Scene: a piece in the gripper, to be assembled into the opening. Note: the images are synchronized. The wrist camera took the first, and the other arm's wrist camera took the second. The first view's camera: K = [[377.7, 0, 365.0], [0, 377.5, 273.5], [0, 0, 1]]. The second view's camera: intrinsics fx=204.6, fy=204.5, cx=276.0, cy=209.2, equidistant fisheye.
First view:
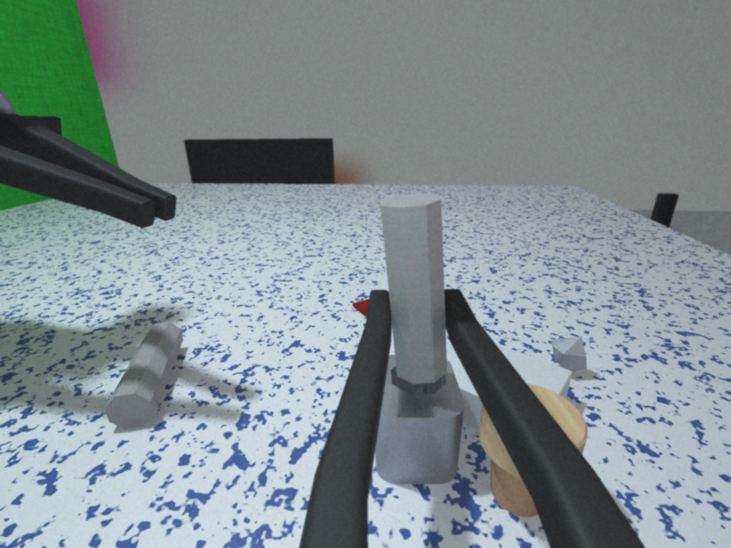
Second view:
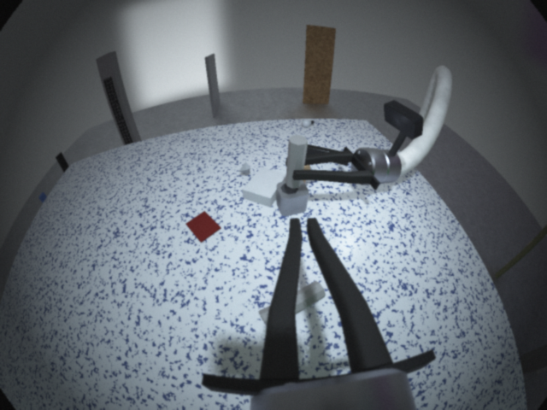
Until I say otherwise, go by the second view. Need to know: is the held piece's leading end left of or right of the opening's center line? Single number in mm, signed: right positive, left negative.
5.6
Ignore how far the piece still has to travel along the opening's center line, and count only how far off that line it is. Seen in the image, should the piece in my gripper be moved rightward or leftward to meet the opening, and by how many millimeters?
Leftward, 5.6 mm
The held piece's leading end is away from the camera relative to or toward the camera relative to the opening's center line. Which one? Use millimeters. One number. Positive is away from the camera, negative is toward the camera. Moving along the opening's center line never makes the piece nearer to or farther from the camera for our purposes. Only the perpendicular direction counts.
2.4
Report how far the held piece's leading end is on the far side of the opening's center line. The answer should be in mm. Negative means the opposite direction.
2.4
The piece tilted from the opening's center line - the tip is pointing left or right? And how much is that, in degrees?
Left, 2°
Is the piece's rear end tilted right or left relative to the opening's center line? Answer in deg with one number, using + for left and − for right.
-2
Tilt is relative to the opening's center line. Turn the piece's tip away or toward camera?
toward
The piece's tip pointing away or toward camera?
away
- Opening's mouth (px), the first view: (417, 376)
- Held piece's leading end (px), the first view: (420, 367)
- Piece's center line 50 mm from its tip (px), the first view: (414, 269)
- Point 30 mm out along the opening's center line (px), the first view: (420, 323)
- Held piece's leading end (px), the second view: (293, 182)
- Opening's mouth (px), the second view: (289, 188)
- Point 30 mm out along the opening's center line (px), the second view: (290, 173)
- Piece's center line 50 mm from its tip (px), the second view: (296, 157)
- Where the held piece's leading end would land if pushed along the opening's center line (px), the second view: (293, 187)
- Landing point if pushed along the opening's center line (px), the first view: (419, 384)
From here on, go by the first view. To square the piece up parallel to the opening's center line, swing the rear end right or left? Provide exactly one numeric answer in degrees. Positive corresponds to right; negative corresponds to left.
5
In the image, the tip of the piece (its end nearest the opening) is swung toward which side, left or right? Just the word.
right
